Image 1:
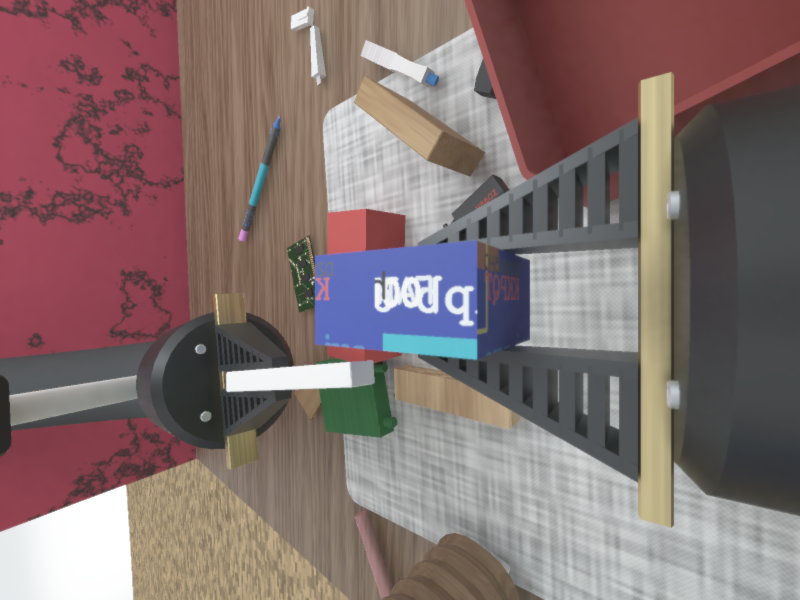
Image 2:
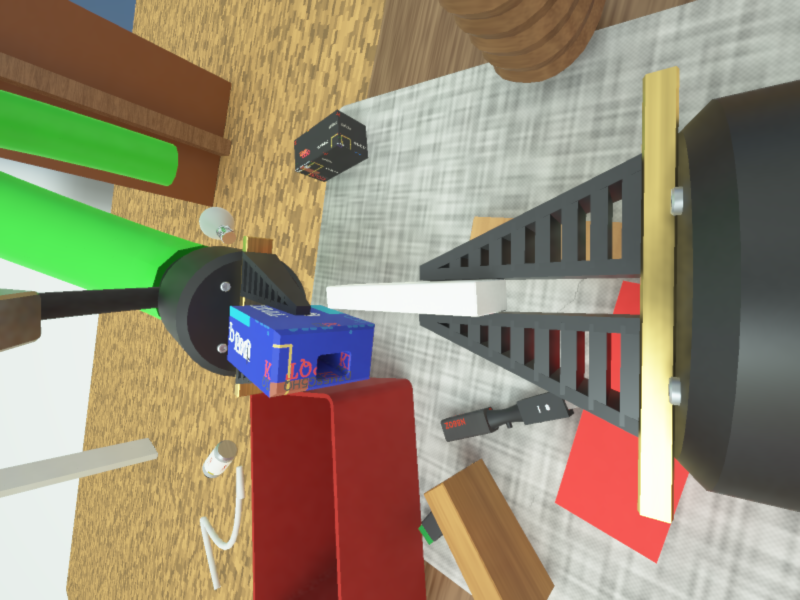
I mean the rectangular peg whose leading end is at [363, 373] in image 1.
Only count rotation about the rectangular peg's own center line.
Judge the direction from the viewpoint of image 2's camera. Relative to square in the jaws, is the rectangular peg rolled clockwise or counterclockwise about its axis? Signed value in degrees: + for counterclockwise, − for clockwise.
+5

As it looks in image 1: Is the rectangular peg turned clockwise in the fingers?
yes

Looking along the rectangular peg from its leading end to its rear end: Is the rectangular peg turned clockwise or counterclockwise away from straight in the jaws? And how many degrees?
5 deg clockwise

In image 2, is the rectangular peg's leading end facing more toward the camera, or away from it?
away
